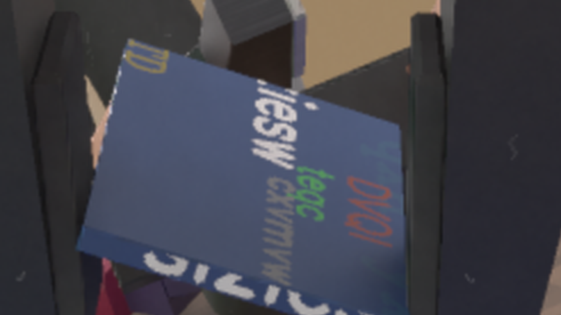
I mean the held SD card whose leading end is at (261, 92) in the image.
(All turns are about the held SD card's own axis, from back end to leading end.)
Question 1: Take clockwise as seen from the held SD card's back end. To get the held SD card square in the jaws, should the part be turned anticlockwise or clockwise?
anticlockwise

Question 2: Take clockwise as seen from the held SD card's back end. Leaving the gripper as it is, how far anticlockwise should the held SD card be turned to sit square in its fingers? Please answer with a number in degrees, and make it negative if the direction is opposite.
+19

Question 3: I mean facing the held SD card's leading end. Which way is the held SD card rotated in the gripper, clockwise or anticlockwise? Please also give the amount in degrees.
19° anticlockwise

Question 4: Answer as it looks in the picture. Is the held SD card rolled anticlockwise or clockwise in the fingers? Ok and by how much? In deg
19° clockwise
